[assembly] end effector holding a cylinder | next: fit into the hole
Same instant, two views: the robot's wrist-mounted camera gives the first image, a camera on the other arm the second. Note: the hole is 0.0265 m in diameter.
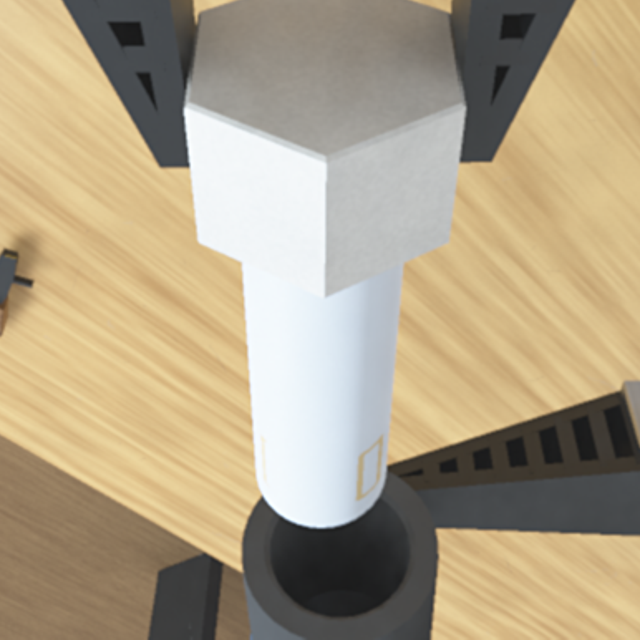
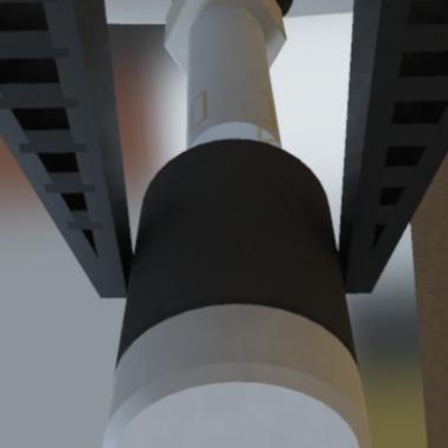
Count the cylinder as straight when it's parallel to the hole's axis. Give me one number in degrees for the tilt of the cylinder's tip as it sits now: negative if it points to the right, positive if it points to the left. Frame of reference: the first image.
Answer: +2°
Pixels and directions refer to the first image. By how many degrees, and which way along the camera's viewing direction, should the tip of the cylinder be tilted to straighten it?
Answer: 2° toward the camera
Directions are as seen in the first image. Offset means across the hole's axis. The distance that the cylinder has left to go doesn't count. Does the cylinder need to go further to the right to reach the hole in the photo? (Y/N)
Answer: Y
